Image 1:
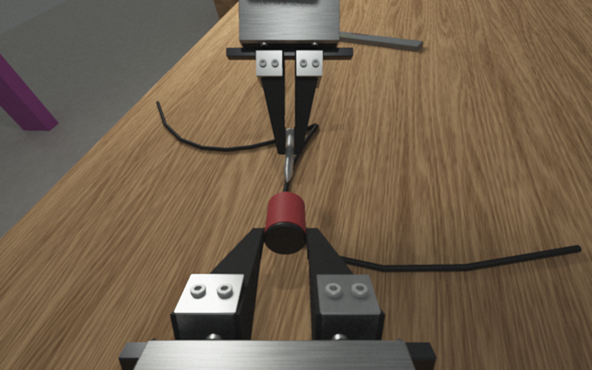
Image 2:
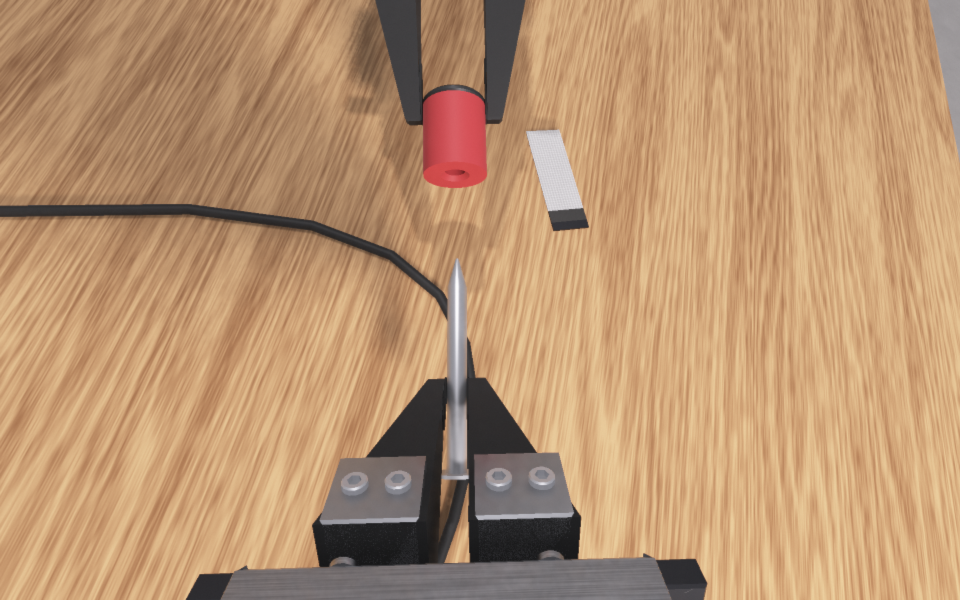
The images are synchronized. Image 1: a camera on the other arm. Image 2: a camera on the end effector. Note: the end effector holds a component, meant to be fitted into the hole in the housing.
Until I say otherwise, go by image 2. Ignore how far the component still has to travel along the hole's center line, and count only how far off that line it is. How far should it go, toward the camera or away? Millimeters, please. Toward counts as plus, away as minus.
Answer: +1.7 mm
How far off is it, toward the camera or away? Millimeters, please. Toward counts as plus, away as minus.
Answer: -1.7 mm
